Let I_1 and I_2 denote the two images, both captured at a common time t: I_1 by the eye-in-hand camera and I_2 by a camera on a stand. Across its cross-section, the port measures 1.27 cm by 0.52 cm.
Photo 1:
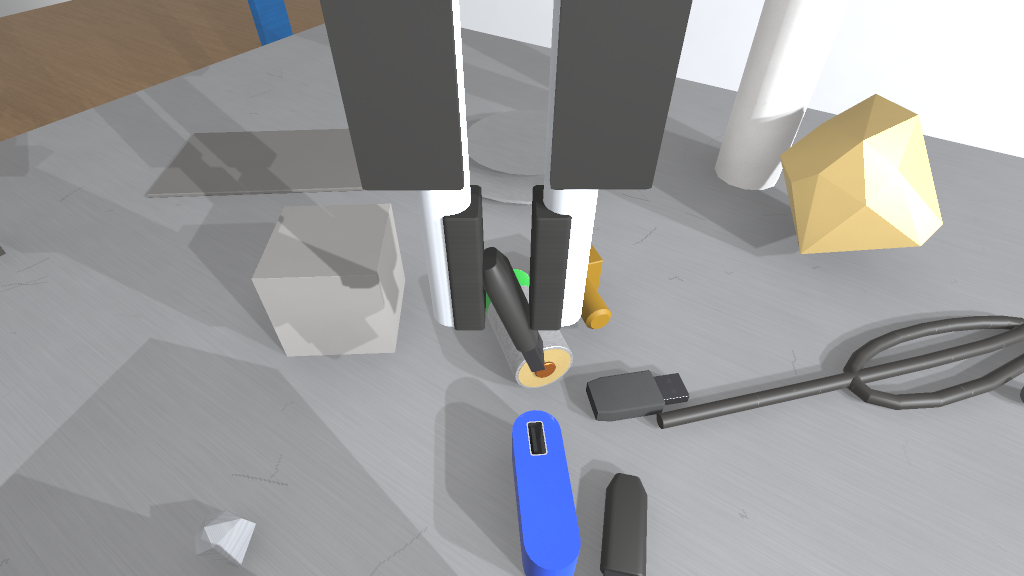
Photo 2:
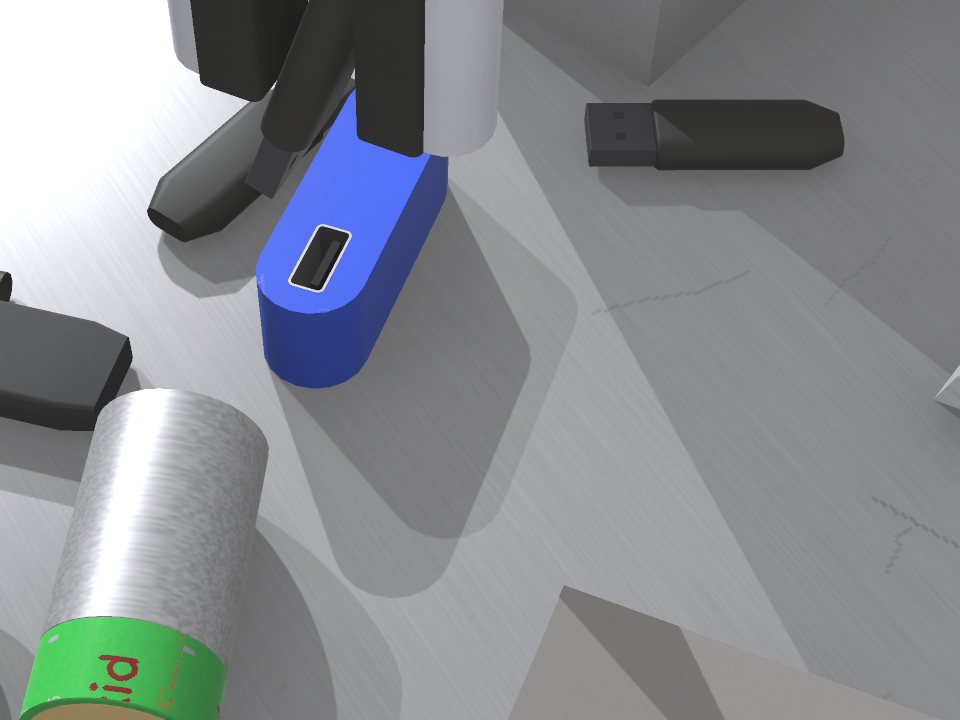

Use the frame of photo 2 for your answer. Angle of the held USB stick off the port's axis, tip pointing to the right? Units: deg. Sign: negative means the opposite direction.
-17
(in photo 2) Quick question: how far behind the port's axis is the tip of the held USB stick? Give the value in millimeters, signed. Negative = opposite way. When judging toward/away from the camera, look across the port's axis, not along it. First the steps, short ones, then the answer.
Photo 2: tip at (278, 163), port at (320, 258)
Photo 1: tip at (537, 356), port at (536, 437)
Let g be the gap along the axis, d the offset away from photo 2's camera, and s the offset to the right in photo 2
s ≈ -5.3 mm
In photo 2 it looks 13.5 mm out along the axis: 0.65 g + 0.76 d + 0.01 s = 13.5
In photo 1 it looks 25.7 mm out along the axis: 0.5 g - 0.7 d - 0.51 s = 25.7
Solving: g = 32.3 mm, d = -9.8 mm
So: -9.8
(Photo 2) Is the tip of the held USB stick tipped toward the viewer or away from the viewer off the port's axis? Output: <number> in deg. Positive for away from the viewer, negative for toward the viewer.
9
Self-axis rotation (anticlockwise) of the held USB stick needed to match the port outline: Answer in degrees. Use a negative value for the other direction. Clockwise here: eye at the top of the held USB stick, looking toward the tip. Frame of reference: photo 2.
5
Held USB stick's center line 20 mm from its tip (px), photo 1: (518, 318)
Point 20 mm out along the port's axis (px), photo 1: (538, 406)
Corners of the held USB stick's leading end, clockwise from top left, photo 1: (530, 344), (543, 341), (545, 370), (531, 372)
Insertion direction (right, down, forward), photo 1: [0.00, 0.72, 0.69]
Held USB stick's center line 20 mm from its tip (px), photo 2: (314, 78)
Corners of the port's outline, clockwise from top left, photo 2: (320, 225), (350, 234), (320, 291), (289, 282)
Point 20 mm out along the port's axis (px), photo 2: (315, 170)
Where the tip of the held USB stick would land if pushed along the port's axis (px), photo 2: (289, 308)
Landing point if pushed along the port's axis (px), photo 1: (534, 411)
